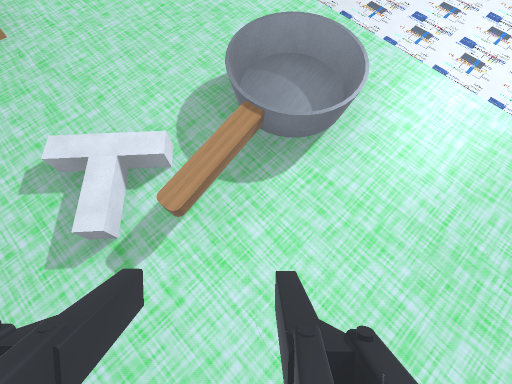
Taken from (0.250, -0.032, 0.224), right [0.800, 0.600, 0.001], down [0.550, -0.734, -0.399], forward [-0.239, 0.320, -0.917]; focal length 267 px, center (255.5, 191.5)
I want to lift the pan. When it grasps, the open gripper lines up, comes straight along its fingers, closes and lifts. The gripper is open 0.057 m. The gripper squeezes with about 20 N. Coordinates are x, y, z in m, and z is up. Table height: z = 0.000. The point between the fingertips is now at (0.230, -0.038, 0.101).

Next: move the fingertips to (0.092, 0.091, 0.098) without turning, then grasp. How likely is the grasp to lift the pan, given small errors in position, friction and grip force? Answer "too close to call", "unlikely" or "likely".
unlikely

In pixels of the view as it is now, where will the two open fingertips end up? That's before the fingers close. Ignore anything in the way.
(142, 15) and (221, 16)

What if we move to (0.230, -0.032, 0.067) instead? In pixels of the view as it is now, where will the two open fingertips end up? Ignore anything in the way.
(174, 283) and (276, 285)

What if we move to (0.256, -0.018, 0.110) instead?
(218, 285) and (359, 287)
